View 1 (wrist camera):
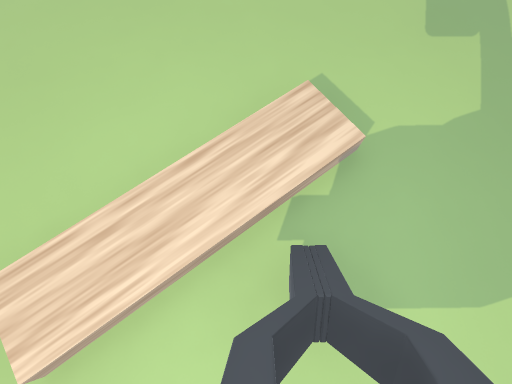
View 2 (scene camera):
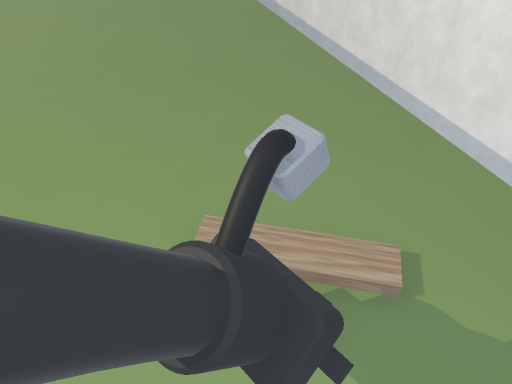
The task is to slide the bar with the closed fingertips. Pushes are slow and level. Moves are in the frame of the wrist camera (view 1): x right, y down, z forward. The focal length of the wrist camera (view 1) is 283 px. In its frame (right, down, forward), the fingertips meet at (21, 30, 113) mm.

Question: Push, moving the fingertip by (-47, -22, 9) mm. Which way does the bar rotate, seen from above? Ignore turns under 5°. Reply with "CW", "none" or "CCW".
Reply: none
